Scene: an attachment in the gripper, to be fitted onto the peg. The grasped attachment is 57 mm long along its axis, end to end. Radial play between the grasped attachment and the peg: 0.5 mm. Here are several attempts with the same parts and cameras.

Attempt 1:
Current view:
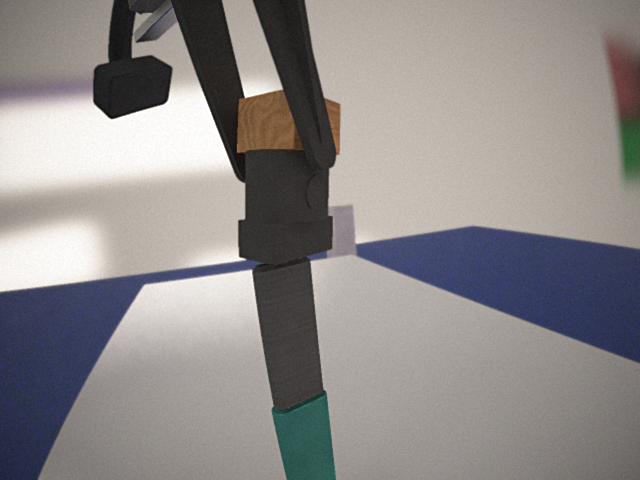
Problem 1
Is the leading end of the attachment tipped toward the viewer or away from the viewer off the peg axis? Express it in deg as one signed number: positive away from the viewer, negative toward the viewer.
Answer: +1.4
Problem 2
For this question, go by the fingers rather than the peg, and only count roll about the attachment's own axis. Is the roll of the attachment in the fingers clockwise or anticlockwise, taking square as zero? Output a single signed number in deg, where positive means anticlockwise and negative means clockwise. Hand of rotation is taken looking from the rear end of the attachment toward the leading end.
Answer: +2.0

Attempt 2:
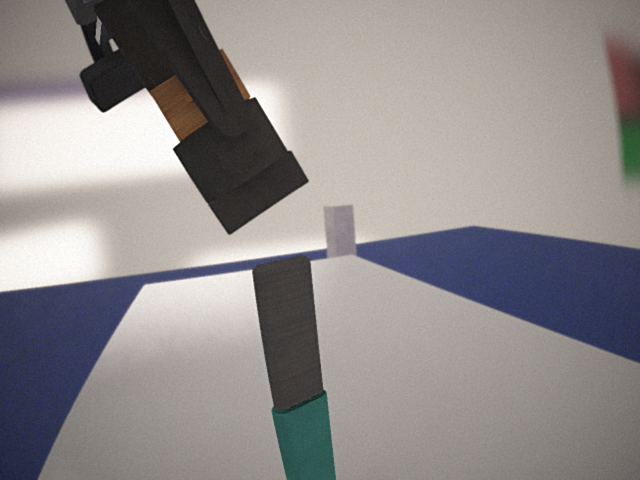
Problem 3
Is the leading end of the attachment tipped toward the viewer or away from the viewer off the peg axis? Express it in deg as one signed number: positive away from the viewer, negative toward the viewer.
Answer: +11.2
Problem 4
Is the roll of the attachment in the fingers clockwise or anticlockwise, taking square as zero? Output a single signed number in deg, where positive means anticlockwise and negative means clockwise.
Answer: -17.7

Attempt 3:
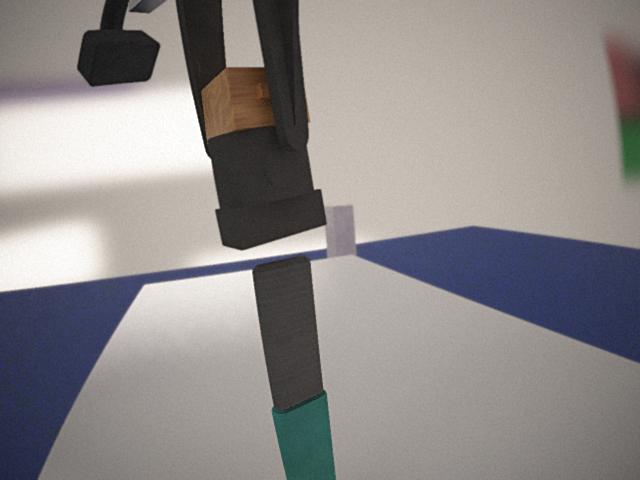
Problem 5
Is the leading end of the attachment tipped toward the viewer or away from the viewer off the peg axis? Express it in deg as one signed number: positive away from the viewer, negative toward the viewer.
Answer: +3.2
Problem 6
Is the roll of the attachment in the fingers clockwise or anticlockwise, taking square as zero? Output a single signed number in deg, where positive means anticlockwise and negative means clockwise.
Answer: -20.7

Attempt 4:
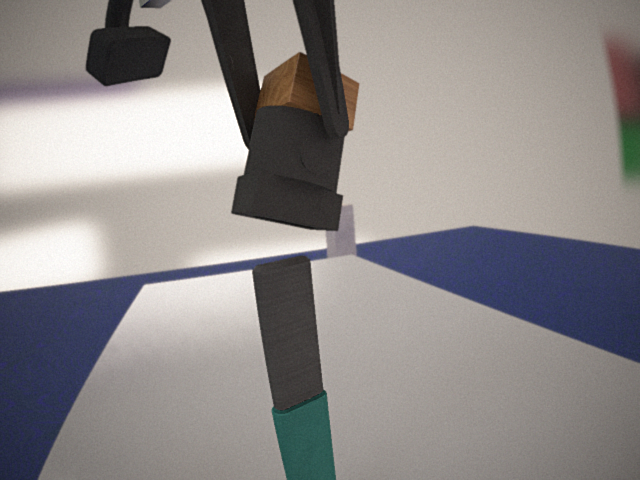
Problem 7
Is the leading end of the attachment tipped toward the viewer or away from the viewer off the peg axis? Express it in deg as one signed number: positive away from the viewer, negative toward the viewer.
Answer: -10.1
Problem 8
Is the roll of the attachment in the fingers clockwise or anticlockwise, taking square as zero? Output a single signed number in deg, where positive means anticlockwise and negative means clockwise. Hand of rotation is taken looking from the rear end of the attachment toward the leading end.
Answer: -23.3
